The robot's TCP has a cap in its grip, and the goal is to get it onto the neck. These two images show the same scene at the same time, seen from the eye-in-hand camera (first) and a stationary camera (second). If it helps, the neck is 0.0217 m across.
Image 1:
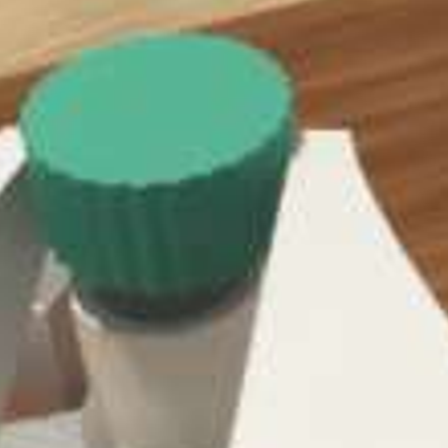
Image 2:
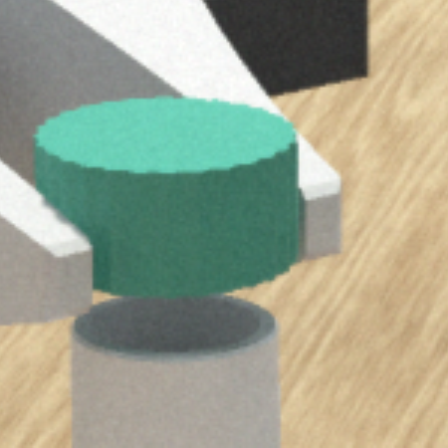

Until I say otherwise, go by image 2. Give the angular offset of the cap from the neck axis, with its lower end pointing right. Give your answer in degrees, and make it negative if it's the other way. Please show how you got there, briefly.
Lower end at (167, 256)
10 mm back along its center line: (166, 162)
If it were straight, that would be at (166, 162)
The difference has a component of 0.1 px right
At about 9.79 px/mm, that's 0.1 / 9.79 = 0.0 mm
Its top leans asin(0.0 / 10) = 0° that way
=> 0
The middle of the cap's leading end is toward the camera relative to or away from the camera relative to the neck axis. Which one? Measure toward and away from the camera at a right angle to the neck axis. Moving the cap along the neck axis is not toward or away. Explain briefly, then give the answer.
Image 2: lower end at (167, 256), neck at (174, 323)
Image 1: lower end at (170, 204), neck at (166, 264)
Let g be the gap along the axis, d the offset away from image 2's camera, and s the offset to the right in image 2
s ≈ -0.6 mm
In image 2 it looks 6.8 mm out along the axis: 0.95 g + 0.33 d = 6.8
In image 1 it looks 1.4 mm across the axis (right is positive): -0.77 d - 0.63 s = 1.4
Solving: g = 7.6 mm, d = -1.3 mm
=> toward
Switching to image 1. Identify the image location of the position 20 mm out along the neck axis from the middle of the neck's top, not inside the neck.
(143, 111)
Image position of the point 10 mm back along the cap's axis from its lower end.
(159, 126)
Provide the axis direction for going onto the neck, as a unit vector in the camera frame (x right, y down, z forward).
[0.07, 0.84, 0.54]
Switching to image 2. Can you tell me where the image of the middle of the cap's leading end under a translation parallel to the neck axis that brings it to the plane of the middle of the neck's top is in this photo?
(168, 327)
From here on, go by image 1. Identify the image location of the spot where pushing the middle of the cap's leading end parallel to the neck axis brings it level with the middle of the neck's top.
(178, 259)
